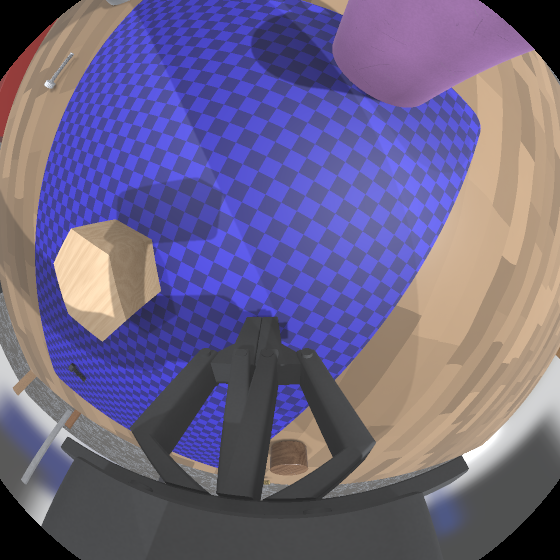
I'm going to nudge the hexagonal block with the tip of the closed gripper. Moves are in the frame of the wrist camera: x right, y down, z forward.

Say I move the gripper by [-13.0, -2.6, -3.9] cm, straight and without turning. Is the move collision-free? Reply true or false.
false

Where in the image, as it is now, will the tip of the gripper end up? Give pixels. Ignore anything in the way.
[49, 278]
